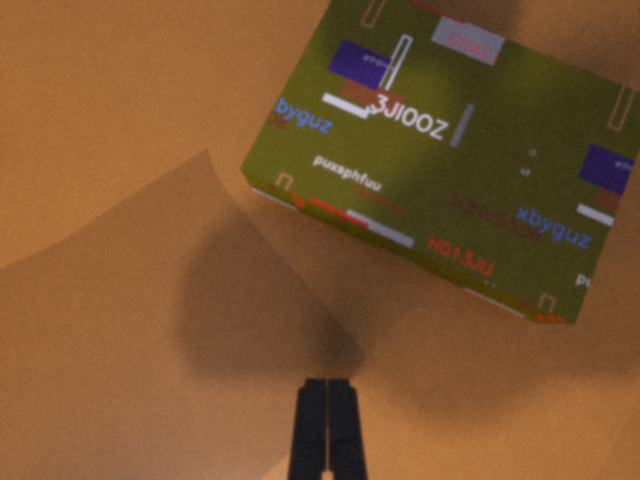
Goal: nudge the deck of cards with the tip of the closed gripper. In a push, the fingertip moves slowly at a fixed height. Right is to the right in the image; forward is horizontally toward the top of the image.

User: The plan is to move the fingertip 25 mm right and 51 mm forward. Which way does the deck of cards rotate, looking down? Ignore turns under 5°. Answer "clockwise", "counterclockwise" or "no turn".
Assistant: no turn

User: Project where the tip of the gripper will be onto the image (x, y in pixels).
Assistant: (418, 197)
